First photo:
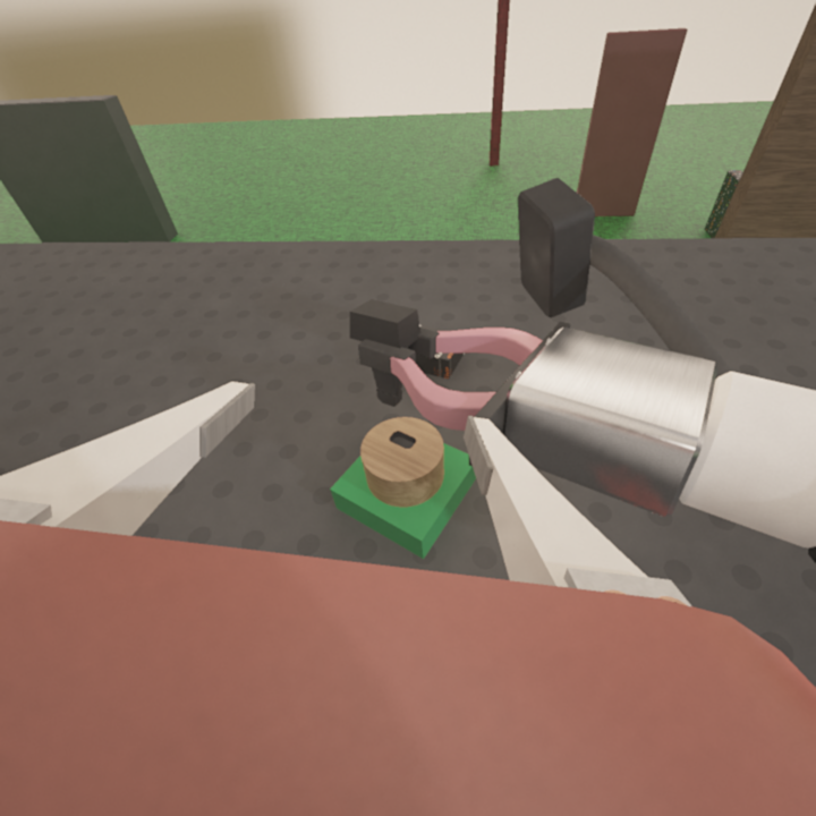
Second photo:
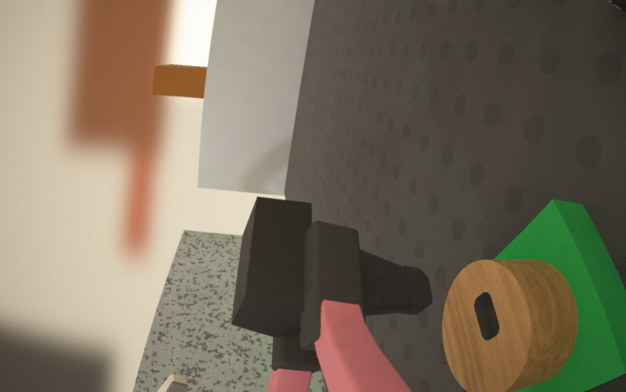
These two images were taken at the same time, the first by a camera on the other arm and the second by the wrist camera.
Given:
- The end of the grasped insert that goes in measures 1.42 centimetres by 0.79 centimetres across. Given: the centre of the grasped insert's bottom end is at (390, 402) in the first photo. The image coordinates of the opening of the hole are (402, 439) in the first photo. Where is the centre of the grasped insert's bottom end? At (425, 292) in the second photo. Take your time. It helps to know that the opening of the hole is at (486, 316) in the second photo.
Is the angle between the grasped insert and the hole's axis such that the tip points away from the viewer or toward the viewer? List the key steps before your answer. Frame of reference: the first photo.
If it were straight, the grasped insert would be seen about 46° from end-on
It's seen about 55° from end-on
Its back end leans 55 - 46 = 9° away from the viewer, so its tip points toward the viewer
Answer: Toward
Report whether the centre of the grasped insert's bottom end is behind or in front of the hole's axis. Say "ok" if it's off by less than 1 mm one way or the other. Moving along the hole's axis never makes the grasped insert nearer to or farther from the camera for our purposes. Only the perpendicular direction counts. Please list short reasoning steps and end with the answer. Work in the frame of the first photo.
The first photo: tip at (390, 402), hole at (402, 439)
The second photo: tip at (425, 292), hole at (486, 316)
Let g be the gap along the axis, d the offset away from the first photo's camera, and s the offset to the right in the first photo
s ≈ -4.4 mm
In the first photo it looks 21.8 mm out along the axis: 0.66 g + 0.75 d + 0.01 s = 21.8
In the second photo it looks 18.4 mm out along the axis: 0.76 g - 0.33 d - 0.57 s = 18.4
Solving: g = 24.3 mm, d = 7.8 mm
Answer: Behind
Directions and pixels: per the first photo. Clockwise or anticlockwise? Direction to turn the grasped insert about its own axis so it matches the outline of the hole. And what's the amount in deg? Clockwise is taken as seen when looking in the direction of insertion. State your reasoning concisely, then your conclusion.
Across its tip, its midline runs from (383, 400) to (397, 404)
Matched to the hole, that would run from (383, 399) to (397, 405)
So it's rolled about 2° anticlockwise
Answer: Clockwise, 2 degrees
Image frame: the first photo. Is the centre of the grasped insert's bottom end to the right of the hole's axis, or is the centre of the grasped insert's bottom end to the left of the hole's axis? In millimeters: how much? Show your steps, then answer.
Tip at (390, 402), hole at (402, 439)
Gap along the axis ≈ 24.3 mm
Pushed straight in, it lands at (394, 431)
Its miss has a component of 7.4 px to the left
Scale that way ≈ 1.67 px/mm
Offset = 7.4 / 1.67 = 4.4 mm
Answer: Left, 4.4 mm
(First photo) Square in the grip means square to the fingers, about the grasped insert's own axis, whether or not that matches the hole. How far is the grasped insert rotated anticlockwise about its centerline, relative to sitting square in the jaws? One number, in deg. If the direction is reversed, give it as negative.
+2
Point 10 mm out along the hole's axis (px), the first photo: (401, 428)
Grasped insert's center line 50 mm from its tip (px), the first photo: (384, 320)
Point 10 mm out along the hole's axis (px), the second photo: (463, 318)
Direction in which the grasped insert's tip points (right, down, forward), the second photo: [0.93, 0.24, 0.27]
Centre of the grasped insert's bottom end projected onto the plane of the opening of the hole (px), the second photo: (484, 290)
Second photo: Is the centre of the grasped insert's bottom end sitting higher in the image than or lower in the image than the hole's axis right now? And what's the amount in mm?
Higher, 9.0 mm
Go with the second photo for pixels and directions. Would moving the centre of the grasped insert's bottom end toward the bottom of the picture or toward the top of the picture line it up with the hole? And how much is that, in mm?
Down, 9.0 mm
